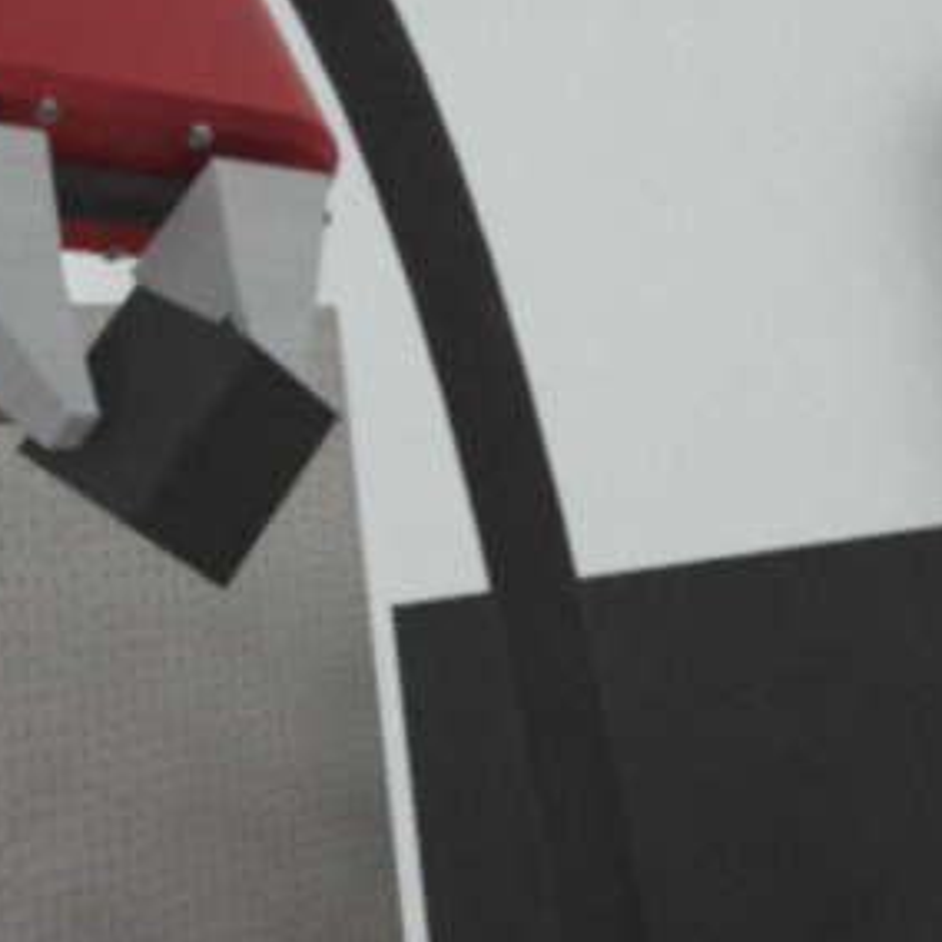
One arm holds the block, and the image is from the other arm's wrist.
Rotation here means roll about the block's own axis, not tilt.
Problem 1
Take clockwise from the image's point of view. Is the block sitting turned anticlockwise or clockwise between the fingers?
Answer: clockwise
